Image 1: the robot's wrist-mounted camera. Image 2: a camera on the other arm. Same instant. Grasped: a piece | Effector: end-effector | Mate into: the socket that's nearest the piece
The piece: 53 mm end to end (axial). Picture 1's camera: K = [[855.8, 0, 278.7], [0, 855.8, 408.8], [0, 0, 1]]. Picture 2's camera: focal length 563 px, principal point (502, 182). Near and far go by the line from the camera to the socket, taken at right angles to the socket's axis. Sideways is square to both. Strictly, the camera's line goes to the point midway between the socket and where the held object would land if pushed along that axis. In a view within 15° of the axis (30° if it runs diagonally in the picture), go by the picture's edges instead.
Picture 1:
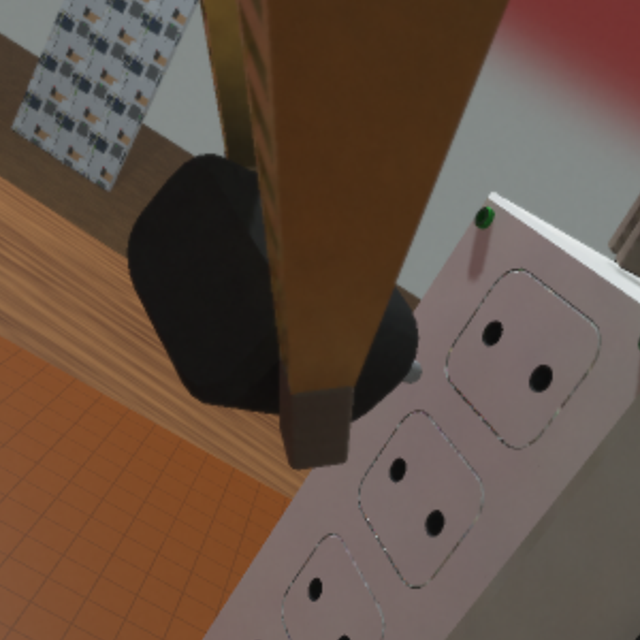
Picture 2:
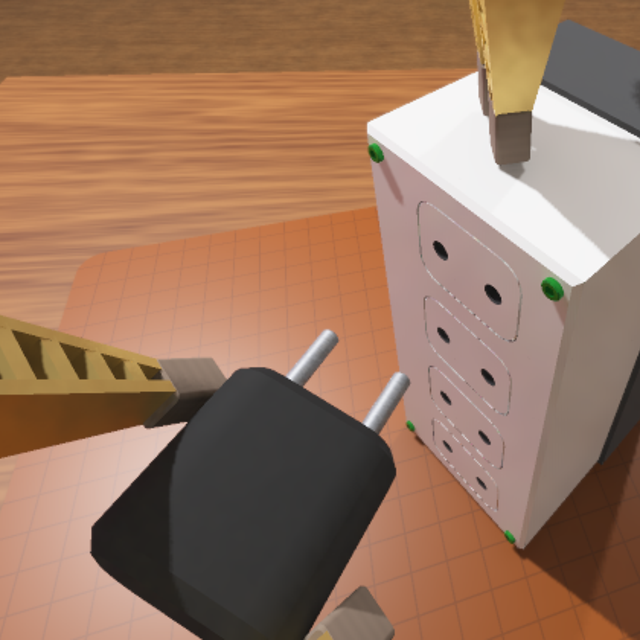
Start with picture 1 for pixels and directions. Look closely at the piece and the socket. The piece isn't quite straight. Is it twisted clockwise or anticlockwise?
clockwise
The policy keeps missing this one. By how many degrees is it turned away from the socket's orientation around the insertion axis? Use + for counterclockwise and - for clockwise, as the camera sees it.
-13.6°
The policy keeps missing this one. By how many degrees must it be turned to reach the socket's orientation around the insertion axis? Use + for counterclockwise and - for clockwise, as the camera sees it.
13.6°
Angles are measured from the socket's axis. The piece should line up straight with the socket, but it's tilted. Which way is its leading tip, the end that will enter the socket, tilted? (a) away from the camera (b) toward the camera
a
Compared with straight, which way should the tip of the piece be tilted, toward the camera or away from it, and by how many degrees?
Toward the camera, 21.8°
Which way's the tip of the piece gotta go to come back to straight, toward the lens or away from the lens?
Toward
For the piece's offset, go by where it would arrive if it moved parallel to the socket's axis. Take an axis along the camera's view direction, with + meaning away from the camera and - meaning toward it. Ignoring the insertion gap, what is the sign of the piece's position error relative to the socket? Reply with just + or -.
+
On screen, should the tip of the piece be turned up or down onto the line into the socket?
down
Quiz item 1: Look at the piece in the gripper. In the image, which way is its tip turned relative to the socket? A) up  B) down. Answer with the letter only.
A
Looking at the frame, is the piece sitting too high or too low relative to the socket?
Too low
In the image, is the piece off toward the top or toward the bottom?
Bottom
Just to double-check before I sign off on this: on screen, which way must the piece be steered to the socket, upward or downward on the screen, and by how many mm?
Upward, 6 mm
